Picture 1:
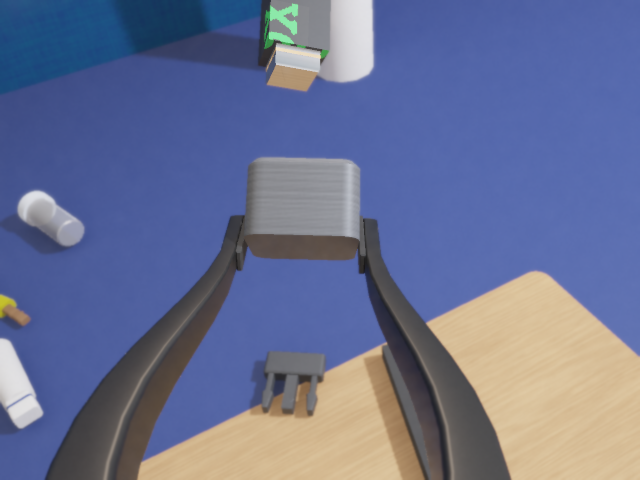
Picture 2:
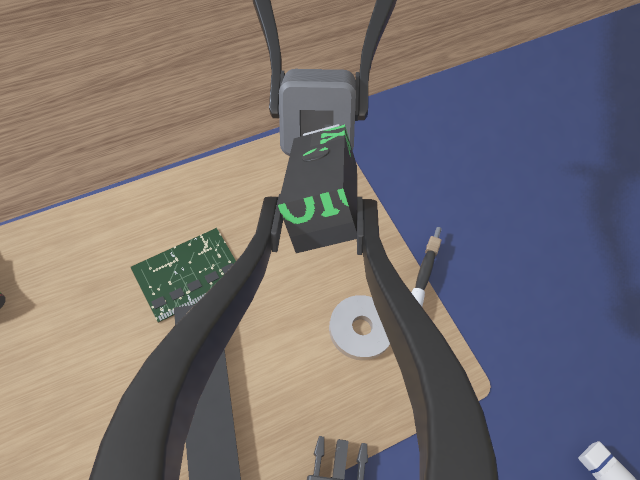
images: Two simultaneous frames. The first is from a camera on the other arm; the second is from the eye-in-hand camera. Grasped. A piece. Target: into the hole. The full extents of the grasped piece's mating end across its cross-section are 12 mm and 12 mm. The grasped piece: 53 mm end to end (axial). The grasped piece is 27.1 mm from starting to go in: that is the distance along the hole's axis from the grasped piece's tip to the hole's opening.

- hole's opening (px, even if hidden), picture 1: (305, 177)
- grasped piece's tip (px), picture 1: (291, 78)
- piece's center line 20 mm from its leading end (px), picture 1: (294, 13)
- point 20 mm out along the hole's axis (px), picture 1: (308, 108)
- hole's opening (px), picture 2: (316, 126)
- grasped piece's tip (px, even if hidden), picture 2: (326, 145)
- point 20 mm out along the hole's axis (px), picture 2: (313, 146)
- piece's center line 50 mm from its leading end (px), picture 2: (319, 216)
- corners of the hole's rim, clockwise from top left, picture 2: (299, 109), (333, 110), (332, 142), (299, 142)
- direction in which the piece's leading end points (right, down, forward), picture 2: [0.05, -0.49, 0.87]
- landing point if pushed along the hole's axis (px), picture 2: (329, 118)
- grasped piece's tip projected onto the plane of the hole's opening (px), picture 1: (287, 173)

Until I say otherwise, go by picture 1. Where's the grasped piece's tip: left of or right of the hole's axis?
left

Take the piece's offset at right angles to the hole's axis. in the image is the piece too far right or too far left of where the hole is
too far left

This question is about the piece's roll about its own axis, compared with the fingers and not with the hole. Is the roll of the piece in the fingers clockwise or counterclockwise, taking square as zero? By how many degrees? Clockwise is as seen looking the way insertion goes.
counterclockwise, 17.3°

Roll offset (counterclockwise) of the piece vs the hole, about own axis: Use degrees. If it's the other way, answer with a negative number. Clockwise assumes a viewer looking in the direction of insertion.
17.3

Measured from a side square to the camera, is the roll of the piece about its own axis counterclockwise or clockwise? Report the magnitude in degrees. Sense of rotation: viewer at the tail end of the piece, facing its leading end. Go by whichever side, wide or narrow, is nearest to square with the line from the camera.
counterclockwise, 13.5°

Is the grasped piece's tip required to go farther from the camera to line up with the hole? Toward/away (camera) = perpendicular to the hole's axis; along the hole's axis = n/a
yes

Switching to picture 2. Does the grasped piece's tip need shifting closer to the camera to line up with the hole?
no

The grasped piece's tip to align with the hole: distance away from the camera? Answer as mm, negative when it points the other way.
4
